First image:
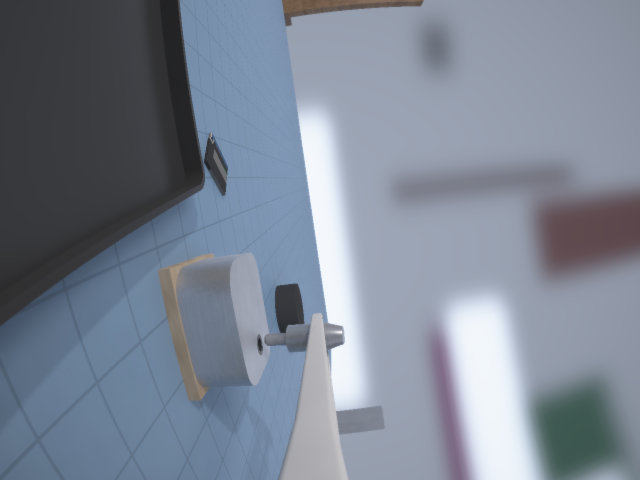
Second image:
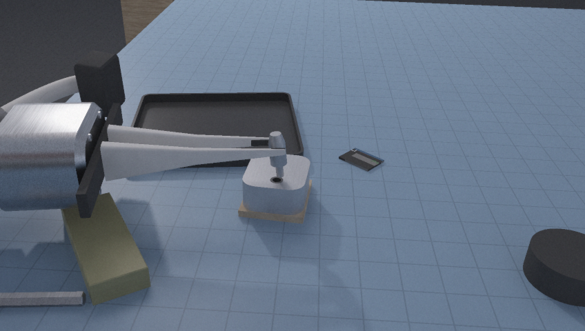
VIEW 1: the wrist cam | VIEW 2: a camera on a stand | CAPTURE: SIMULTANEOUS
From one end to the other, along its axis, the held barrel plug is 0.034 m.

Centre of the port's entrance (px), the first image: (259, 344)
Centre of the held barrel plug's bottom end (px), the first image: (265, 339)
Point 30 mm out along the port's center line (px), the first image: (328, 337)
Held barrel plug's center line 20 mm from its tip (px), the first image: (310, 337)
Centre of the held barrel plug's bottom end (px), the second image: (280, 176)
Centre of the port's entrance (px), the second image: (276, 179)
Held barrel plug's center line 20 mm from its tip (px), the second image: (277, 152)
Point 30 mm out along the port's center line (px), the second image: (277, 143)
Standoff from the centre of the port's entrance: 2 mm
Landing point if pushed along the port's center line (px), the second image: (280, 179)
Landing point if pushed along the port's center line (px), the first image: (260, 340)
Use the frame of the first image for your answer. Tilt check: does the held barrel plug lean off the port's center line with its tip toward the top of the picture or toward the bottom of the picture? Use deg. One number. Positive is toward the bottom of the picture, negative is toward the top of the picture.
-2
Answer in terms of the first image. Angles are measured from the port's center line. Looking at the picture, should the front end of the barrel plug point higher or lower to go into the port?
lower
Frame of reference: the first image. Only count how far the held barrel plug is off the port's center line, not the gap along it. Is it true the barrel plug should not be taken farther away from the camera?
Yes
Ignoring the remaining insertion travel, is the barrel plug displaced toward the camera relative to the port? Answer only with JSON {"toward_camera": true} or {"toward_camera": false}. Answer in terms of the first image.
{"toward_camera": false}
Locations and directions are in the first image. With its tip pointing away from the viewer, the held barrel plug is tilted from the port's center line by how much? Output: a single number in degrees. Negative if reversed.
+6
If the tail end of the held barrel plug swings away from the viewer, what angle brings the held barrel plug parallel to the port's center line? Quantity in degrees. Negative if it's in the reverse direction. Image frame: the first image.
+6
